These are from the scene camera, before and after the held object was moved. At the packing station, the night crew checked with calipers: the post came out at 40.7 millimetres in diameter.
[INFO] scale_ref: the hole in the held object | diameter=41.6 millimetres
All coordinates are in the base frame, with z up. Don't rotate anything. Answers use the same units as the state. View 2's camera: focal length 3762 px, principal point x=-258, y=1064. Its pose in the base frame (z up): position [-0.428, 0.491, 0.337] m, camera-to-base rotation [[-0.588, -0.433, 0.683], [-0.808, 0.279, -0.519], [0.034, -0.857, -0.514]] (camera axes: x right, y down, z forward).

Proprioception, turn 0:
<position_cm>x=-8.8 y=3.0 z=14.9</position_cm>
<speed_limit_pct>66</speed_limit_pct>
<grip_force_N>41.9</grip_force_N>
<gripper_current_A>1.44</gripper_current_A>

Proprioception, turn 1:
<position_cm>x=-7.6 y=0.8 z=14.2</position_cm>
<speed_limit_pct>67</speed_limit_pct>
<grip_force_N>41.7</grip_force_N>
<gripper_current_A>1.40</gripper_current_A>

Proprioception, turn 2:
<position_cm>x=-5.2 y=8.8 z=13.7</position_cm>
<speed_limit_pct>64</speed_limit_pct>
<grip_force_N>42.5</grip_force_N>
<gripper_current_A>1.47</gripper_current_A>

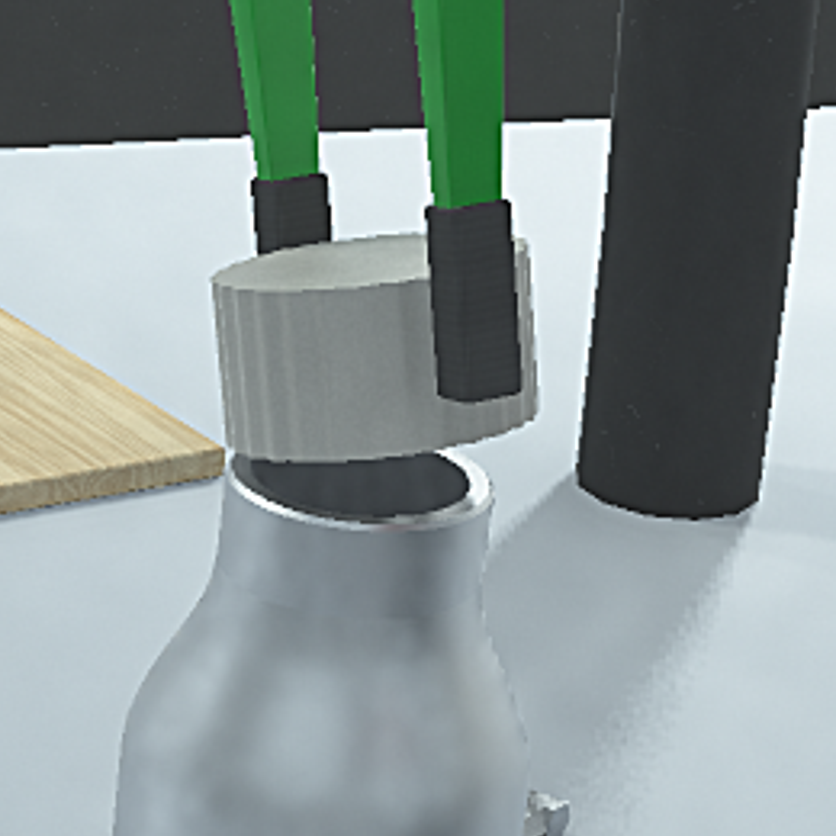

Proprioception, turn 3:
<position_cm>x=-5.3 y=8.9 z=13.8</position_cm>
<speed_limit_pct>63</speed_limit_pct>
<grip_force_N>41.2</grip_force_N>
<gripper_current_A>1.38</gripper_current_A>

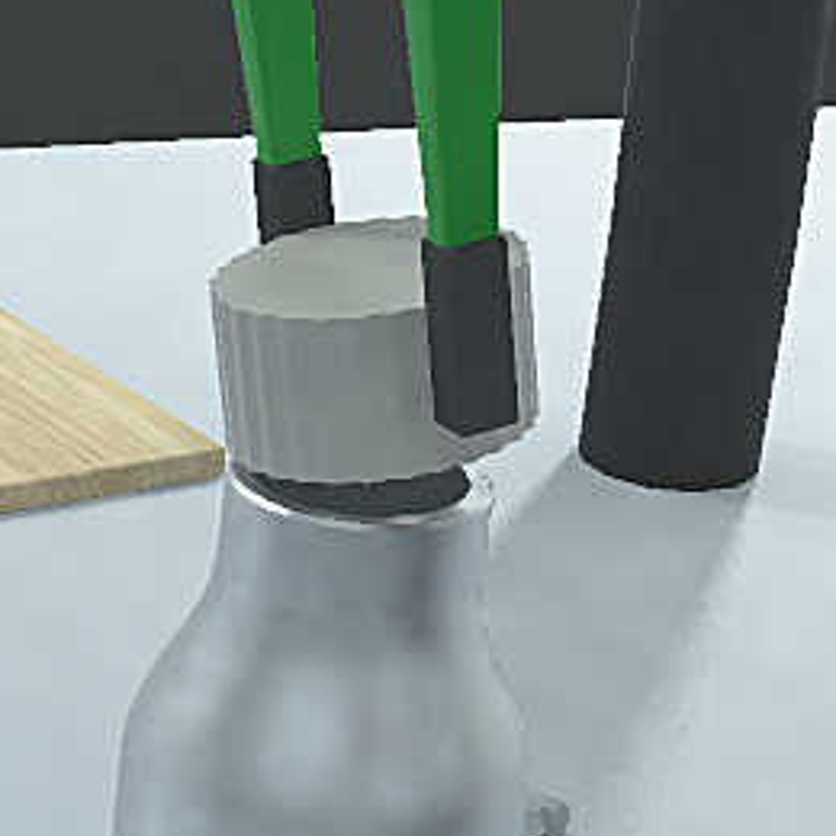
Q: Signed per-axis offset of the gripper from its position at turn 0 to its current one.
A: x=3.5 y=5.9 z=-1.1
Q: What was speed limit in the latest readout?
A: 63%
